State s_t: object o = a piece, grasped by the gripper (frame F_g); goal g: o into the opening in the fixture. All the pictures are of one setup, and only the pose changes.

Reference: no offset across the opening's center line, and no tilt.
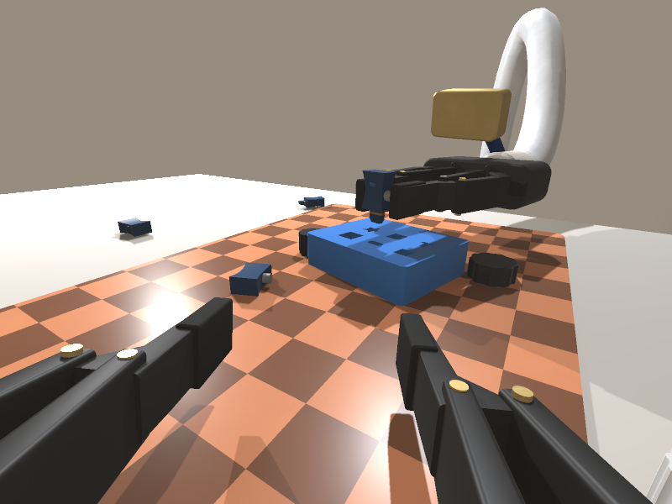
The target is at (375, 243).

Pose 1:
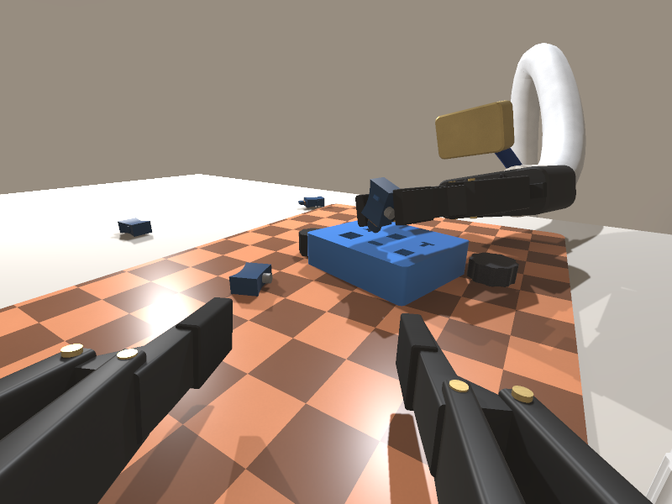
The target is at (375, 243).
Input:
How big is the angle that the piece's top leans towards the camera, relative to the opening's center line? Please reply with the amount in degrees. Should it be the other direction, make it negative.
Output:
17
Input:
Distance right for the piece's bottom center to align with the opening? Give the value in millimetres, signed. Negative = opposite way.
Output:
2.4
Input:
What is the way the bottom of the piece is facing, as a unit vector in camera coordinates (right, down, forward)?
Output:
[-0.18, 0.78, 0.60]

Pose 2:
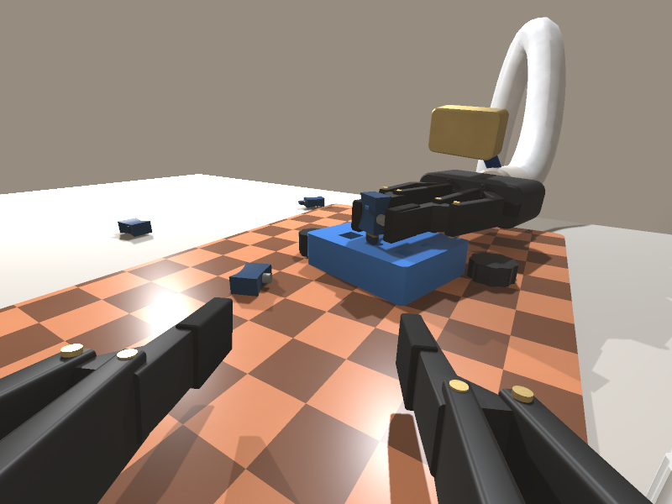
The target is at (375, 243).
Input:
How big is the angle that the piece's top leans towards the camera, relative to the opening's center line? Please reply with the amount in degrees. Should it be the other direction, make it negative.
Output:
1
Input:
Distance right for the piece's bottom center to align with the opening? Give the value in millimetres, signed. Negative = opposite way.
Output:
2.8
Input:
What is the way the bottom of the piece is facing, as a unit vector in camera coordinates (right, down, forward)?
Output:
[-0.03, 0.93, 0.36]

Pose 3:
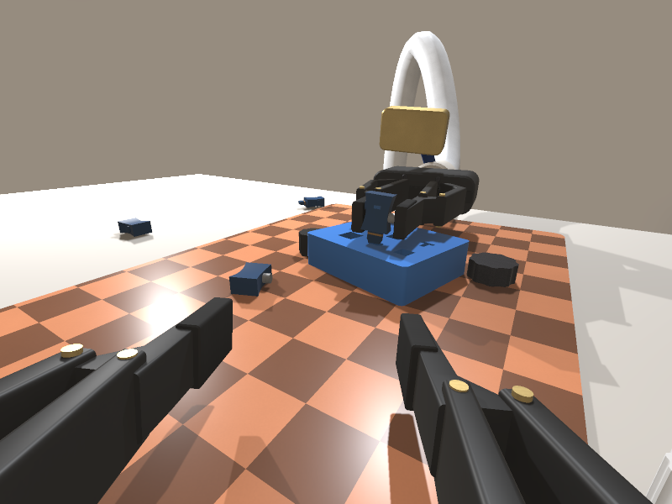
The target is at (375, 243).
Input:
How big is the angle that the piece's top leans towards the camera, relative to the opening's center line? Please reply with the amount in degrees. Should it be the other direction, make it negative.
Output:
-1
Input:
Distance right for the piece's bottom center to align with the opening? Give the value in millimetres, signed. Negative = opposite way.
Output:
1.1
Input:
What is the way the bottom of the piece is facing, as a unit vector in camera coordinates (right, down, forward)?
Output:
[-0.10, 0.94, 0.33]

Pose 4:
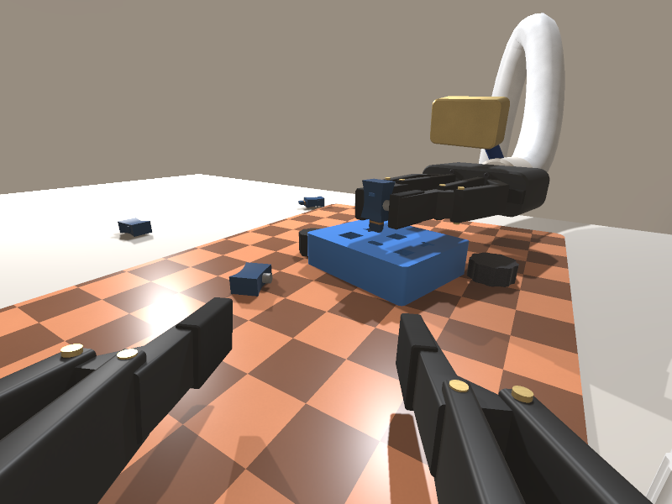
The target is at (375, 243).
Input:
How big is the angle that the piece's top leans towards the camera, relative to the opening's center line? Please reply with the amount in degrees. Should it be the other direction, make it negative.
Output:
0
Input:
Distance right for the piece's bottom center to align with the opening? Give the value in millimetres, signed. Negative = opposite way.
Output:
0.2
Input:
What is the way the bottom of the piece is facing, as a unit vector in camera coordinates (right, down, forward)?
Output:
[-0.01, 0.94, 0.34]

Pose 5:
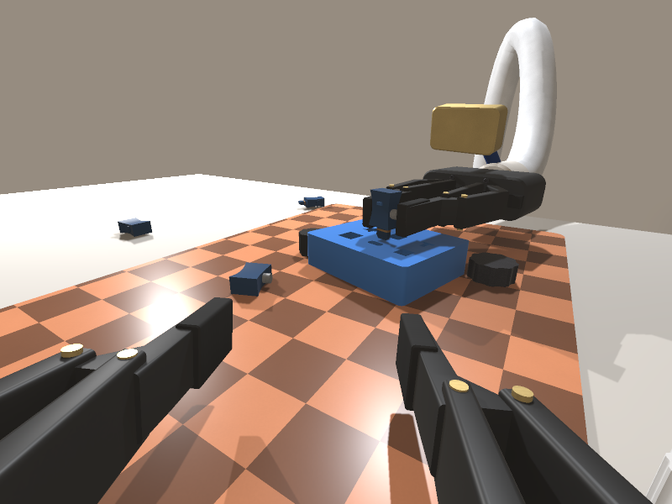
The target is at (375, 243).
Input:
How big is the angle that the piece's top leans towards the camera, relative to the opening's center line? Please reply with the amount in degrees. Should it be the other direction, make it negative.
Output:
0
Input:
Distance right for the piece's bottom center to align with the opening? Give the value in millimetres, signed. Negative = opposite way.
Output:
-5.4
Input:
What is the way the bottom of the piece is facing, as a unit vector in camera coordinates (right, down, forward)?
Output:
[-0.01, 0.94, 0.34]

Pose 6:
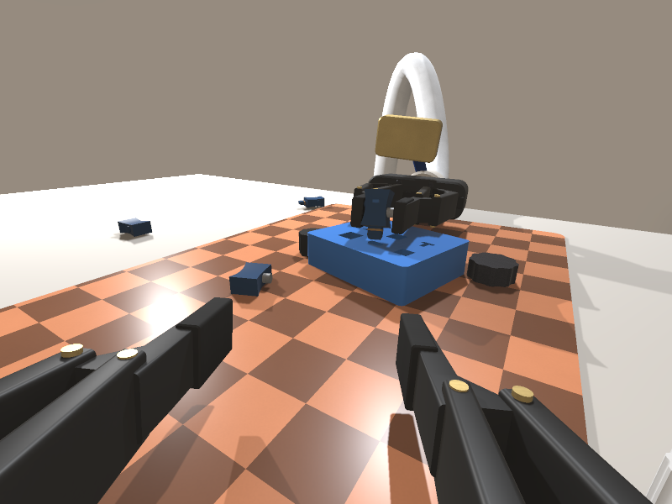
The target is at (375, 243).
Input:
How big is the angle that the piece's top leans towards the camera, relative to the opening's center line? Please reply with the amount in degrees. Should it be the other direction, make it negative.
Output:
-21
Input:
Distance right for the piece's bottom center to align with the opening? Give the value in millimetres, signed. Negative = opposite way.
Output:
1.0
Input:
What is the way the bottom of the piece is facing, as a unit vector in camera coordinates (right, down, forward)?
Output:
[-0.11, 0.99, -0.01]
